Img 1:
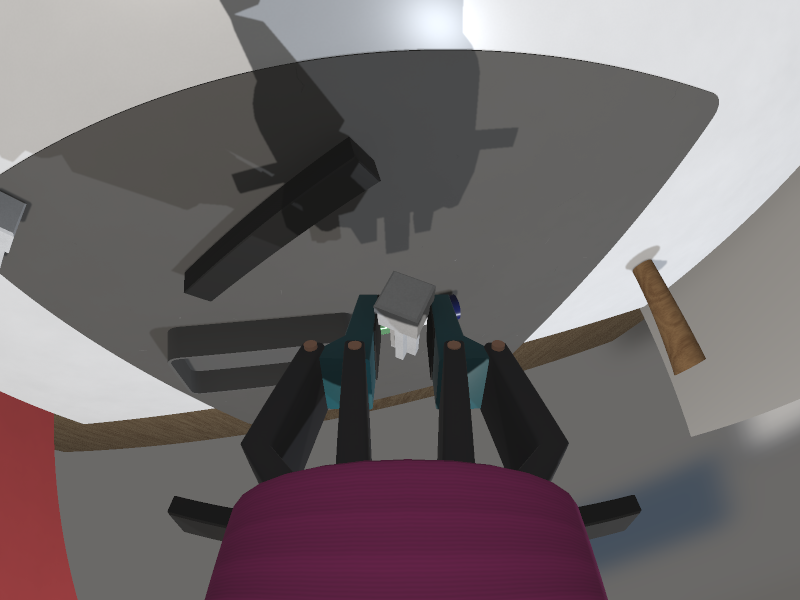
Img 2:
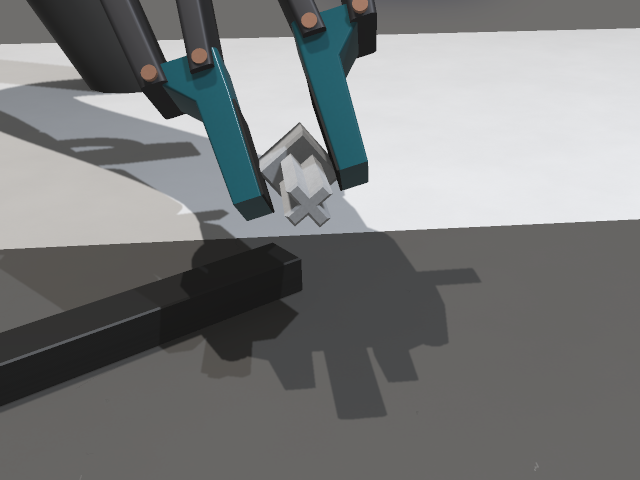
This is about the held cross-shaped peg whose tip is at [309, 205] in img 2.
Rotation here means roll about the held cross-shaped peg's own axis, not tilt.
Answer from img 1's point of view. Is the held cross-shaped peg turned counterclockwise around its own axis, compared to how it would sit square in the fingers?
no

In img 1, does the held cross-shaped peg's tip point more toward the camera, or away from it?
away

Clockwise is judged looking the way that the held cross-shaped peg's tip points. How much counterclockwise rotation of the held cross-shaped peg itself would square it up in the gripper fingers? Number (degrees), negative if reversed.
24
